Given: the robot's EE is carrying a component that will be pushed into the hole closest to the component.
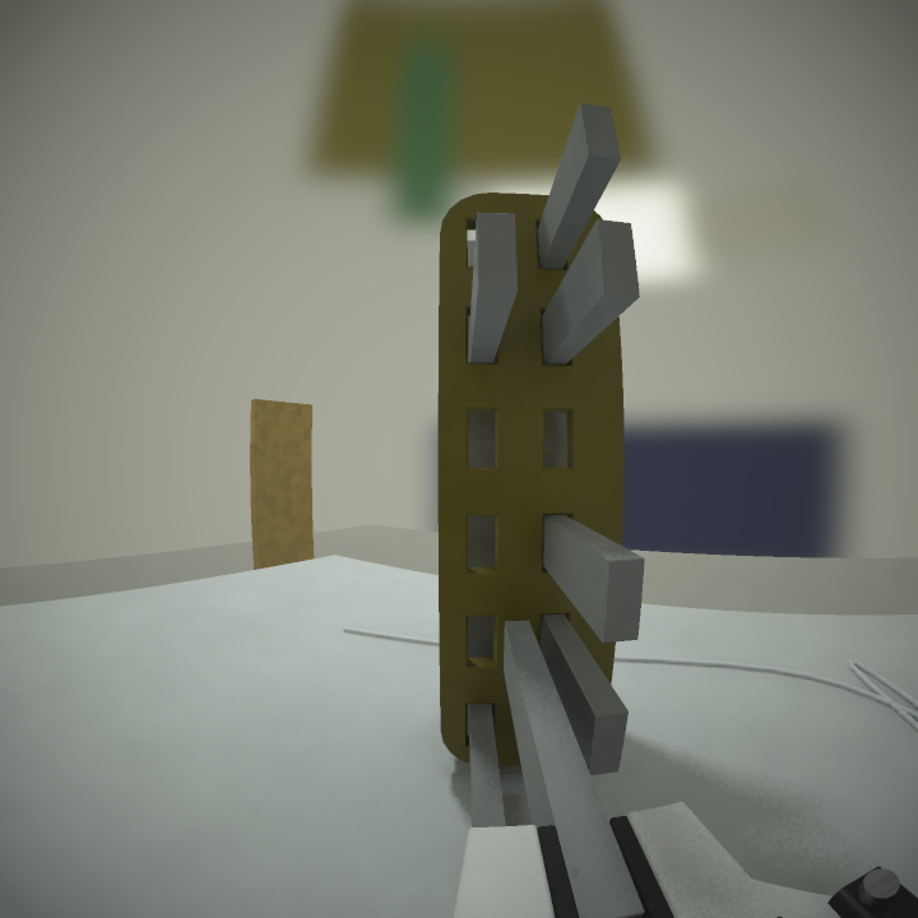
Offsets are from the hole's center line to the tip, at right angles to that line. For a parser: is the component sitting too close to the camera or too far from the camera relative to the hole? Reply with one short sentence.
It is too close to the camera.
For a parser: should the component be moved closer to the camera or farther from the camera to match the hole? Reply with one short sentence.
It should be moved farther from the camera.
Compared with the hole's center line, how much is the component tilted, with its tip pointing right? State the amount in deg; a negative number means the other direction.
0.4
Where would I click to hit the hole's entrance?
(481, 642)
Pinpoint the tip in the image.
(515, 645)
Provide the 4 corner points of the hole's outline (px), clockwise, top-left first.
(467, 617), (496, 617), (494, 667), (467, 667)
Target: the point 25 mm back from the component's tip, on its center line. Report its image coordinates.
(527, 685)
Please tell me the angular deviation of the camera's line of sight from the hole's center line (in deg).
23.0°
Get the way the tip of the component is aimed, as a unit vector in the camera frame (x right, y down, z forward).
[0.01, 0.00, 1.00]
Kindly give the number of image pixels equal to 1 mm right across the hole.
3.3
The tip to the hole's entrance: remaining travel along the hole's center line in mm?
9.0 mm
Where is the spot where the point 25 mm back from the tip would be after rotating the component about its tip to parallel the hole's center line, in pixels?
(527, 685)
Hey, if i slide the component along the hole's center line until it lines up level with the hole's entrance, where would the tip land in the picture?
(512, 633)
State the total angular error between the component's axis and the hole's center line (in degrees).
0.4°
